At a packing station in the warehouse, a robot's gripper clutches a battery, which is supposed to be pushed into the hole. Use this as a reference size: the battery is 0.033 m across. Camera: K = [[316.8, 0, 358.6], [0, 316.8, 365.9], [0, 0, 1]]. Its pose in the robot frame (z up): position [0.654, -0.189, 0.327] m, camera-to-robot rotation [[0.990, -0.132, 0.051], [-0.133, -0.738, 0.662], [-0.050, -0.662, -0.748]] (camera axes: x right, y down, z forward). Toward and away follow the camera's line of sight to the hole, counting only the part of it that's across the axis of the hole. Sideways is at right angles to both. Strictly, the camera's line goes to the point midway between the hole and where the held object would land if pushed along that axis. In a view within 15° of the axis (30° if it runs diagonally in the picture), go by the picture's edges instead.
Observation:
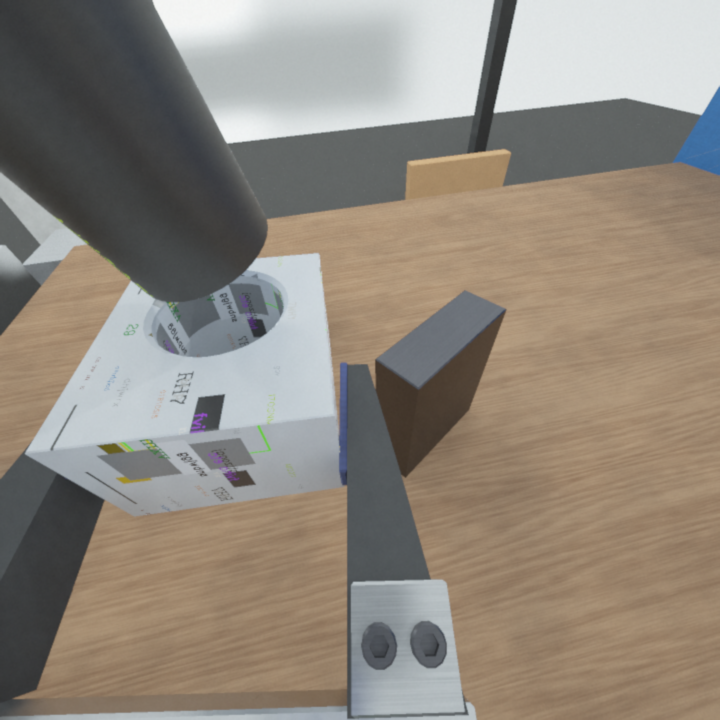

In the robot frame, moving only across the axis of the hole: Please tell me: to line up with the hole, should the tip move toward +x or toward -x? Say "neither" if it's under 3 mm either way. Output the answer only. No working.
neither
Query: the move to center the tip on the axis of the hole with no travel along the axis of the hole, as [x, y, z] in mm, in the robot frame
[-1.4, -2.6, 0.0]
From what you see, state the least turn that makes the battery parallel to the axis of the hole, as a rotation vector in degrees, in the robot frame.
[-13, 12, 0]
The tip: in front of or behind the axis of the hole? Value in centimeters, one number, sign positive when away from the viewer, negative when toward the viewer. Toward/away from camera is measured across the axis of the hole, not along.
0.19
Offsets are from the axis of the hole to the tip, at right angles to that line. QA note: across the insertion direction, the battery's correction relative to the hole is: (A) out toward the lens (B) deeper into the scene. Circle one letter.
A
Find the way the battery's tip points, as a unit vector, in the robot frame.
[0.18, 0.22, -0.96]
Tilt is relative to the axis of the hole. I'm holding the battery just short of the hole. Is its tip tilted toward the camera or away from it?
Away from the camera.
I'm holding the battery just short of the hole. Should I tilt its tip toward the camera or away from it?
Toward the camera.
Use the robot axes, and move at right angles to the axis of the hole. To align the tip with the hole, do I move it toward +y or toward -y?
-y
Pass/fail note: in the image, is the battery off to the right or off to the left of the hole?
Off to the right
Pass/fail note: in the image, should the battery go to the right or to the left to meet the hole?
To the left
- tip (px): [203, 247]
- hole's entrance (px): [218, 307]
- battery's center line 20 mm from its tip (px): [134, 161]
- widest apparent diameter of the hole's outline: 138 px
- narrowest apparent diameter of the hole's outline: 75 px
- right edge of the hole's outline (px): [279, 288]
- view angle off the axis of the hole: 56°
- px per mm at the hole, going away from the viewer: 2.2
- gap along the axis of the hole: 1.55 cm
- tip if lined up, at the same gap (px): [195, 253]
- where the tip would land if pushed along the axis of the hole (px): [225, 301]
